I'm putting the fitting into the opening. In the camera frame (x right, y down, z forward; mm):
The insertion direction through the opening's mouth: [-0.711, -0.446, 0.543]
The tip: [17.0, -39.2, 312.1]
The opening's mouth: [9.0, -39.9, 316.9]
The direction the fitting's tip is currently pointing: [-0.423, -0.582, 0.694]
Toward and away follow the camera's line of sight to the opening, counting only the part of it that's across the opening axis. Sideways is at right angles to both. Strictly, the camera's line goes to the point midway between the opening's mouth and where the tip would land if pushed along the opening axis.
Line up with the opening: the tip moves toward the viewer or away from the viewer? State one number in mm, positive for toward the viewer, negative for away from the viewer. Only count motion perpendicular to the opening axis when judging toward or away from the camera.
0
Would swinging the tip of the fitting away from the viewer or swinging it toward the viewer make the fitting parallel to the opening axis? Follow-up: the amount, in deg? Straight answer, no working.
Toward, 15°
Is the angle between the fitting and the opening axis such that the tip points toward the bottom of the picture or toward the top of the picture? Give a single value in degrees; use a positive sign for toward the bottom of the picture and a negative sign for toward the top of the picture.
-13
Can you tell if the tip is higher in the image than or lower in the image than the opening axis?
Higher
